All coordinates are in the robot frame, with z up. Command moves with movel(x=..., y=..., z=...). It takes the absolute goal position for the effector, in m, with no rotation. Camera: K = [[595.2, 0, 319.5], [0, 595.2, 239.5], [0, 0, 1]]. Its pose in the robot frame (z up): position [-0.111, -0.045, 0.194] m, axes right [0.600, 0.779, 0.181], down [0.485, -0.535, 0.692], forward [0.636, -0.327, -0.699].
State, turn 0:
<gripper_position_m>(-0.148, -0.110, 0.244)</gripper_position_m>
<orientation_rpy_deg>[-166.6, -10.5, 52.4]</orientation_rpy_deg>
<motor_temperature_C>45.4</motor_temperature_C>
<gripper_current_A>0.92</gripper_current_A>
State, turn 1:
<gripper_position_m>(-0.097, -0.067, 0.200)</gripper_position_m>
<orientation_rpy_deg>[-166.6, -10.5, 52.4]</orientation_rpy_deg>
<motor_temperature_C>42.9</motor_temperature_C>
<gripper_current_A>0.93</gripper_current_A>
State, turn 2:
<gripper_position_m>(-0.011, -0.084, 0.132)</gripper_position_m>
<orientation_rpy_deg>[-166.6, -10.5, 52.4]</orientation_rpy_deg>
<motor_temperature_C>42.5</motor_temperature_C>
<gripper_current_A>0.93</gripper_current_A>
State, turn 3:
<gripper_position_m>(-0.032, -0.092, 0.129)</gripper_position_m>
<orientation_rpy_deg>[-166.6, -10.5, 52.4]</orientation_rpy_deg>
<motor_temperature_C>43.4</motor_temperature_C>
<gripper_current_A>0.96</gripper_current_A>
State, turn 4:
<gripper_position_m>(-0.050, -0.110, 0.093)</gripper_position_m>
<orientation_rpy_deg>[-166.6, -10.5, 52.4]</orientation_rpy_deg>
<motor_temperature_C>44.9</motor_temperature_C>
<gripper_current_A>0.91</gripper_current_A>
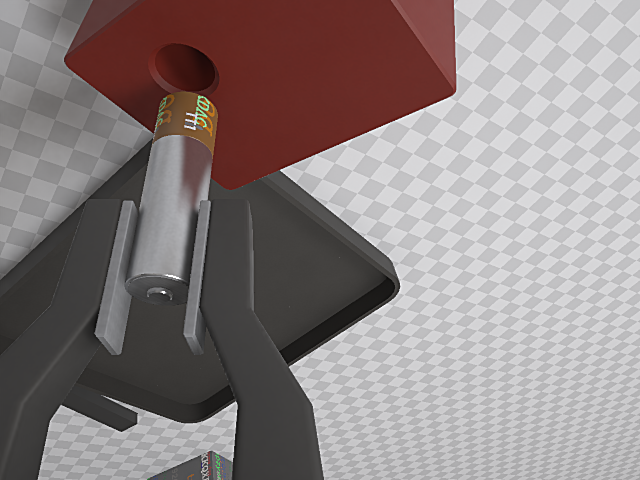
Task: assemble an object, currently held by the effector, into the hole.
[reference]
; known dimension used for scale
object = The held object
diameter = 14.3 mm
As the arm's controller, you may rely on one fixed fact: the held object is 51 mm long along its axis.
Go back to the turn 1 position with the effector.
movel(x=-0.097, y=-0.067, z=0.200)
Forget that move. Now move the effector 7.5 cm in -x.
movel(x=-0.125, y=-0.110, z=0.093)
